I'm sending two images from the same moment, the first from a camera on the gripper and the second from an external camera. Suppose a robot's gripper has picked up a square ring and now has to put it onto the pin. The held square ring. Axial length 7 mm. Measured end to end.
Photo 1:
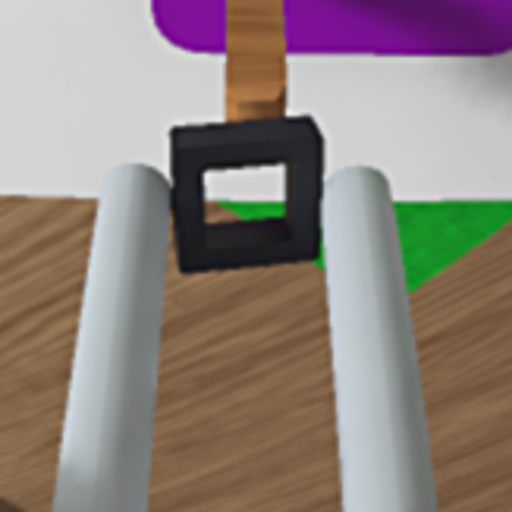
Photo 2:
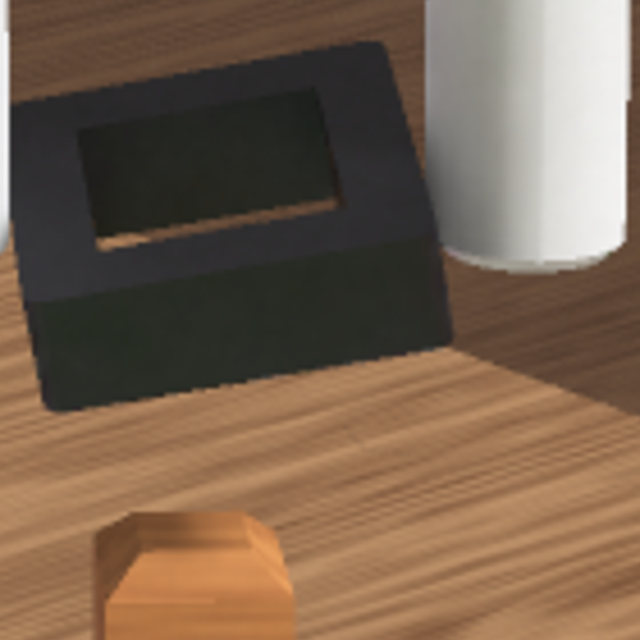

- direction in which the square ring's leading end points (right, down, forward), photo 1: [-0.14, -0.37, 0.92]
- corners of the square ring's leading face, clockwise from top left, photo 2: (15, 215), (401, 147), (458, 349), (45, 420)
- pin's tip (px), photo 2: (192, 531)
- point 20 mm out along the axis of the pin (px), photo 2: (192, 165)
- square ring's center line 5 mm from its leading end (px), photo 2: (213, 197)
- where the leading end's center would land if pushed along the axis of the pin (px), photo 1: (242, 127)
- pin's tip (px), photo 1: (255, 115)
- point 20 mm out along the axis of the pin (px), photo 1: (257, 203)
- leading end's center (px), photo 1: (242, 183)
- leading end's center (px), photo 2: (228, 280)
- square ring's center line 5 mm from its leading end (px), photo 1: (248, 200)
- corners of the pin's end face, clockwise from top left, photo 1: (237, 100), (274, 100), (273, 129), (237, 129)
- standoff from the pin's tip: 12.9 mm
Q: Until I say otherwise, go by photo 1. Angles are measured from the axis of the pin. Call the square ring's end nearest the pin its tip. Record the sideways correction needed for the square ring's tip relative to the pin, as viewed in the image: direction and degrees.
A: Right, 10.2°
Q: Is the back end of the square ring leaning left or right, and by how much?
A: Right, 10.2°
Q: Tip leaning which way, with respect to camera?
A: Away from the camera.
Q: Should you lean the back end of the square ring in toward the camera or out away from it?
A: away
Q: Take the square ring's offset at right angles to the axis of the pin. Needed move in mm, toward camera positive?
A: 2.5 mm
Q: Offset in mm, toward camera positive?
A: -2.5 mm
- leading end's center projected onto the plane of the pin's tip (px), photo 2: (227, 512)
